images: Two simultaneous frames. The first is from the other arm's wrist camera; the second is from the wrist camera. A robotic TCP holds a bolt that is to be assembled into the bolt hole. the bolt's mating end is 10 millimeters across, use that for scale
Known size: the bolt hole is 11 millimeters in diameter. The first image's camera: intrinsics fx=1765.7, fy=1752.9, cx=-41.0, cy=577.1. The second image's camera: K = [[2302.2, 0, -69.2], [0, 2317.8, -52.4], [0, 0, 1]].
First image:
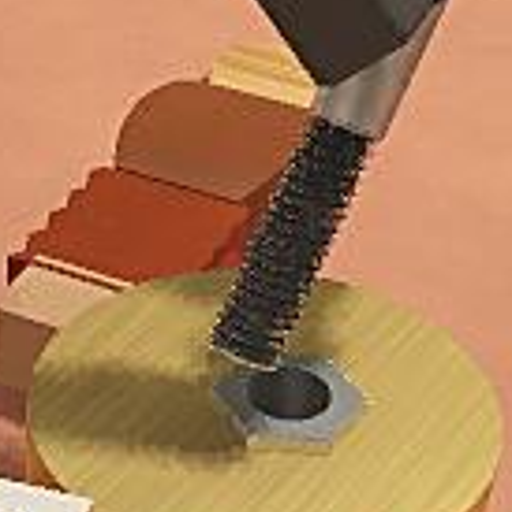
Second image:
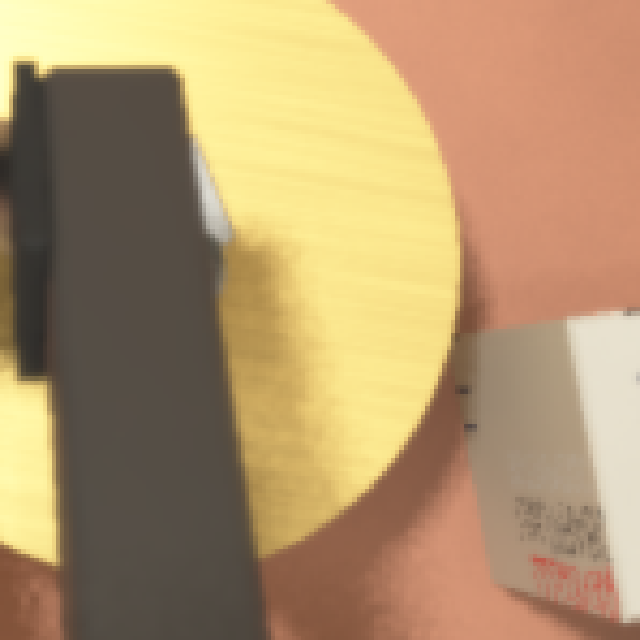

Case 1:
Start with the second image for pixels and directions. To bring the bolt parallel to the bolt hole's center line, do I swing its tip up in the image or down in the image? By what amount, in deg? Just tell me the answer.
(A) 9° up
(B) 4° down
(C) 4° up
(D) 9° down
A
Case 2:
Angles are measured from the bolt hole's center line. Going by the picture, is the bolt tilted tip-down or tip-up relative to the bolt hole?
tip-down
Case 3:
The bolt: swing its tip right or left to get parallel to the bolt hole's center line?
left
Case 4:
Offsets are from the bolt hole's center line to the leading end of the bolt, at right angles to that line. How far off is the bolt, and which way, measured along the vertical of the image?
5.7 mm toward the bottom
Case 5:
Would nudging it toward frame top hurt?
No
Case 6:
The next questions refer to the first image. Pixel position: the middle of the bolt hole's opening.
(288, 393)
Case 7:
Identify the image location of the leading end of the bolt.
(240, 355)
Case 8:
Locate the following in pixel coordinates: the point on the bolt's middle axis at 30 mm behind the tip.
(343, 128)
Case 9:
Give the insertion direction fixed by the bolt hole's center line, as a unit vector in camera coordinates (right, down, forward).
[0.02, 0.70, 0.71]
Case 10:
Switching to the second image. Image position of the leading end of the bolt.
(180, 273)
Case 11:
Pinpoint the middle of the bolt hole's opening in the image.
(131, 217)
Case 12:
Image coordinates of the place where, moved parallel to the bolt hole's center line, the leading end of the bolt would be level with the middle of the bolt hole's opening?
(172, 277)
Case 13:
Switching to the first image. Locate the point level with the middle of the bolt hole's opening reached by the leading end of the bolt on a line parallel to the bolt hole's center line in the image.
(235, 397)
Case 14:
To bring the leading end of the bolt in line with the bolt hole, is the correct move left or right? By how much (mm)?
right, 6.6 mm
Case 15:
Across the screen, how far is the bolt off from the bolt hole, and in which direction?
6.6 mm to the left
